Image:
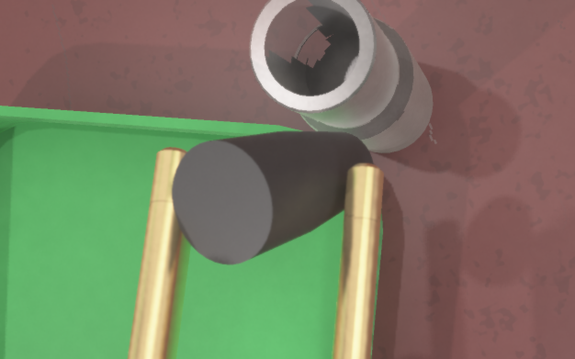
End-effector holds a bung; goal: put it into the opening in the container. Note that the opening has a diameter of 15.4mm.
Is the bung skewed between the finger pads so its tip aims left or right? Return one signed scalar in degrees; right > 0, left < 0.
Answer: 29
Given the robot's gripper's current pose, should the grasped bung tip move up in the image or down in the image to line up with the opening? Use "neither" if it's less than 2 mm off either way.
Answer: Up
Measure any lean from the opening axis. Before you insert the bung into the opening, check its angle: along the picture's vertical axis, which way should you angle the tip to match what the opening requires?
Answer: Down
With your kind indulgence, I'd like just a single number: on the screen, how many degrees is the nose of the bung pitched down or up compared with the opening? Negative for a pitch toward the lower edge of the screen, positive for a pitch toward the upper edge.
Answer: +9°
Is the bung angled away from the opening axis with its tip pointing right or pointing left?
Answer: Right
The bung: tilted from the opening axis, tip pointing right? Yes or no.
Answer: Yes
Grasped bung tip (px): [341, 168]
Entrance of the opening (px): [311, 46]
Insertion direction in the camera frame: [0.21, -0.10, 0.97]
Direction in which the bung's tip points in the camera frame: [0.52, -0.24, 0.82]
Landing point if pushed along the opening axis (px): [347, 169]
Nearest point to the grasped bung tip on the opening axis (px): [304, 41]
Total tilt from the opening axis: 22 degrees
